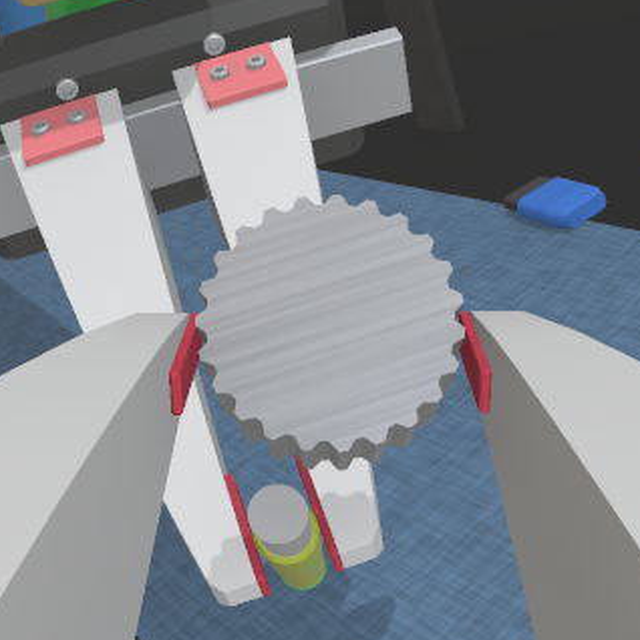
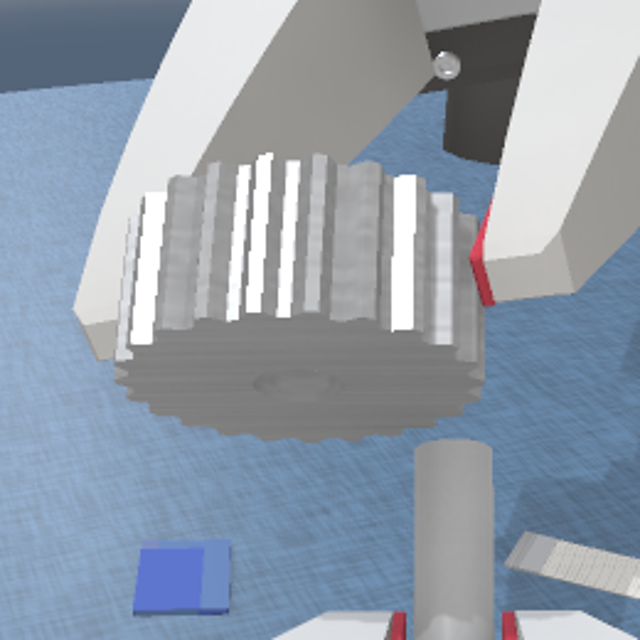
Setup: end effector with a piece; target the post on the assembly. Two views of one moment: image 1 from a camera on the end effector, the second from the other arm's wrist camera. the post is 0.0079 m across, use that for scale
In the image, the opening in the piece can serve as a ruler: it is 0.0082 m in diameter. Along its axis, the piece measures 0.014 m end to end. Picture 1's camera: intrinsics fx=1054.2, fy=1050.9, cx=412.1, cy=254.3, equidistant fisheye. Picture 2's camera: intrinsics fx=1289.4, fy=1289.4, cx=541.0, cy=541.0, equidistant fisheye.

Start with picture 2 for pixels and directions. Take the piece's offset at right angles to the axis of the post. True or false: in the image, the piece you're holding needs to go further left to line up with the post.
False

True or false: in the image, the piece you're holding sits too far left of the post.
True

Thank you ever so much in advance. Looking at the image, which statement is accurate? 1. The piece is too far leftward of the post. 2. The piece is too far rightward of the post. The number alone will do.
1

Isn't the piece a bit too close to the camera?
Yes

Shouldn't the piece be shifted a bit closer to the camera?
No
